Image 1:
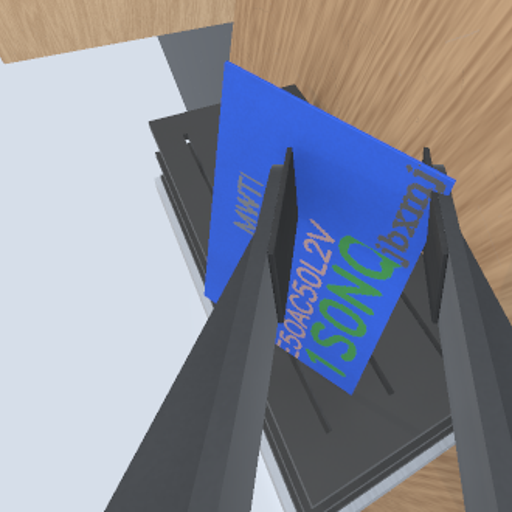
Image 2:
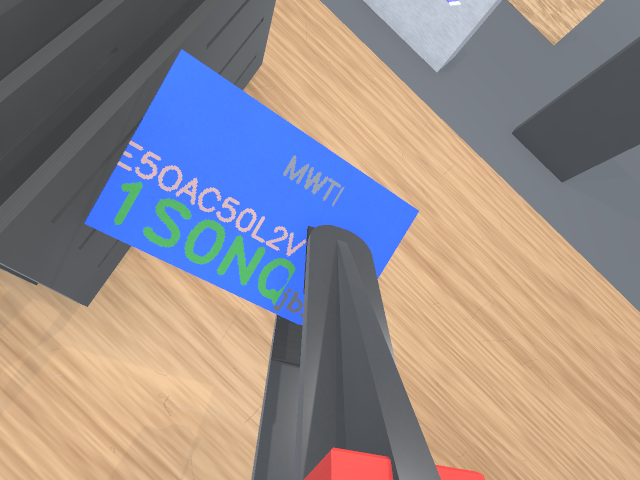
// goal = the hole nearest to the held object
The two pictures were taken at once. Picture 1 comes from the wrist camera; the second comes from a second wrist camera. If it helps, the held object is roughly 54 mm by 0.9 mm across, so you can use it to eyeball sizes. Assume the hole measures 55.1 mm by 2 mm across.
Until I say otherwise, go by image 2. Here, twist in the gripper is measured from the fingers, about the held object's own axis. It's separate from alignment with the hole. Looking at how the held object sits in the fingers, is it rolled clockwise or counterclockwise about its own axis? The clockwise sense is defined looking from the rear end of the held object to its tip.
Clockwise

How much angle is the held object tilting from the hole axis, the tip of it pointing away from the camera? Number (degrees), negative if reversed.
-8

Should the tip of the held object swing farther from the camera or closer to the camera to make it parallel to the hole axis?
Farther

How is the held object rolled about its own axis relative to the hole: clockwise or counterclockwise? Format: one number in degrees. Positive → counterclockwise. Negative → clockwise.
30

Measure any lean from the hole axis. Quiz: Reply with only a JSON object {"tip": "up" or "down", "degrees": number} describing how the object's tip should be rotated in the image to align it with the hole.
{"tip": "down", "degrees": 3}

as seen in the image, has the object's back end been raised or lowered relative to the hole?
it's been lowered.

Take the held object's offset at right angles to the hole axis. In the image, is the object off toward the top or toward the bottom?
Top

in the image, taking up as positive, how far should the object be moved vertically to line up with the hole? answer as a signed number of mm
-2.5 mm

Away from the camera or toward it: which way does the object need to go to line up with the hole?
away
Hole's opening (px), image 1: (286, 344)
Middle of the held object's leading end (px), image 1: (275, 342)
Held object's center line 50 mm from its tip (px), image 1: (303, 234)
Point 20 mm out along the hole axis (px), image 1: (288, 312)
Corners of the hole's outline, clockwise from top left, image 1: (250, 275), (255, 272), (331, 428), (325, 432)
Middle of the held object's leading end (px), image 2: (132, 137)
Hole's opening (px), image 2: (122, 142)
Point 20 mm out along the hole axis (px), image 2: (190, 177)
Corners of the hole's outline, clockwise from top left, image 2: (175, 80), (175, 84), (54, 223), (51, 219)
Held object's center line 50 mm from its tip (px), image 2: (290, 227)
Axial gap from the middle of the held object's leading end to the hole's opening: 2.7 mm
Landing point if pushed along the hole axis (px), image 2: (122, 132)
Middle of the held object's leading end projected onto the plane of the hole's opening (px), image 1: (275, 346)

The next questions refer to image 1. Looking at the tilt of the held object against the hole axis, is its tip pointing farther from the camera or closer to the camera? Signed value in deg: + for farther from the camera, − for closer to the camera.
-5

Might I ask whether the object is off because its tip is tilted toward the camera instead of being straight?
Yes
